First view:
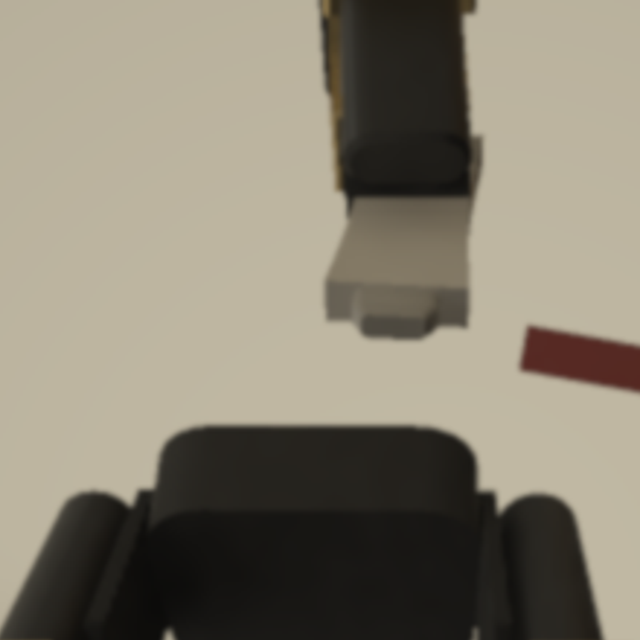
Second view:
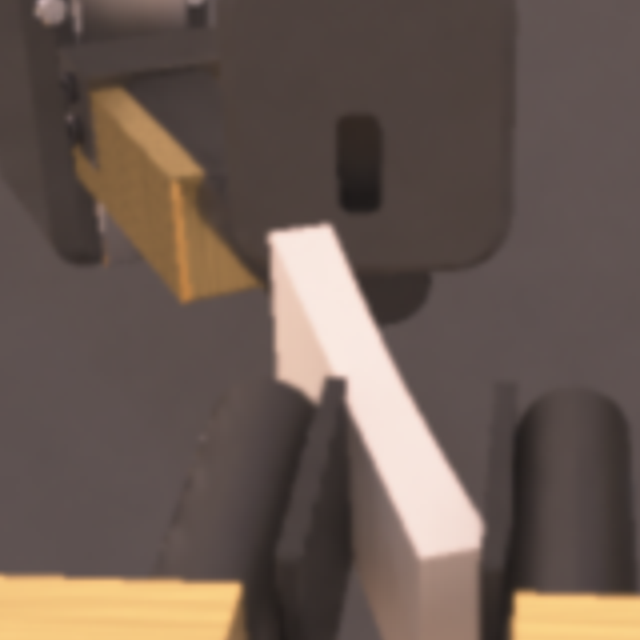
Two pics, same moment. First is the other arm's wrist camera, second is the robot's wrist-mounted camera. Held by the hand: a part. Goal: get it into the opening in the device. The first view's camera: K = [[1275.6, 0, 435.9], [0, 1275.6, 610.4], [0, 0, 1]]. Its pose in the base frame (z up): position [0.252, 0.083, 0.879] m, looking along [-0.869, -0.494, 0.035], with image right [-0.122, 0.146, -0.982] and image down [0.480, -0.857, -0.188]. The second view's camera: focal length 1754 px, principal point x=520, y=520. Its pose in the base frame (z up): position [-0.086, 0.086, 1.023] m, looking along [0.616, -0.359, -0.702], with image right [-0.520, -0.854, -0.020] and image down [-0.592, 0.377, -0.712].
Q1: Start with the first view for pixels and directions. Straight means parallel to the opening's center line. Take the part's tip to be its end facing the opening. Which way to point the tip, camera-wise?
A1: Away from the camera.

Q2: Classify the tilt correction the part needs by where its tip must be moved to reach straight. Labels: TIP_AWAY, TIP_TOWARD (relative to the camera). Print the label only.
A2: TIP_AWAY

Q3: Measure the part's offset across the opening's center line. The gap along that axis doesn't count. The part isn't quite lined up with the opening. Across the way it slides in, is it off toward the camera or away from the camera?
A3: toward

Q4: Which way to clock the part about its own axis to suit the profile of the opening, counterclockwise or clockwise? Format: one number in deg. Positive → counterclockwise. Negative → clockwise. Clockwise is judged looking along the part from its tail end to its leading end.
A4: 0

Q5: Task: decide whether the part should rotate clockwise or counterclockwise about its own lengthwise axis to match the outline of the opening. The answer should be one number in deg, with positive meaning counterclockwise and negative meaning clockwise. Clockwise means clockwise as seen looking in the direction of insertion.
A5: 0

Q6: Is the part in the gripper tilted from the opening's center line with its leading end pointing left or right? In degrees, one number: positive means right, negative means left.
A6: -5

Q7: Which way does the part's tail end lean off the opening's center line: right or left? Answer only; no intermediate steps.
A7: Right
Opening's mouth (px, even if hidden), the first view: x=360, y=497
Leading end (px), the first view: x=392, y=327
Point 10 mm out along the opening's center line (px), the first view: x=361, y=443
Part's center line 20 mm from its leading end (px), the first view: x=403, y=264
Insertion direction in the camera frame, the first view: [0.01, 0.83, -0.56]
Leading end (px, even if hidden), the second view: x=290, y=285
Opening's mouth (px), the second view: x=359, y=164
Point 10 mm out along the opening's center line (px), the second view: x=360, y=196
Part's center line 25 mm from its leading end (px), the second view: x=343, y=401
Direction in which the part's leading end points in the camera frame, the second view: [-0.32, -0.59, 0.74]
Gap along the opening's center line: 25.0 mm
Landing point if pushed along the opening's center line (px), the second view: x=293, y=198
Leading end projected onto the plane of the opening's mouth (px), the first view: x=391, y=457

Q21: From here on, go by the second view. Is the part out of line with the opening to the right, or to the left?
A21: left

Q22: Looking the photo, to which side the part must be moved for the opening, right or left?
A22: Right
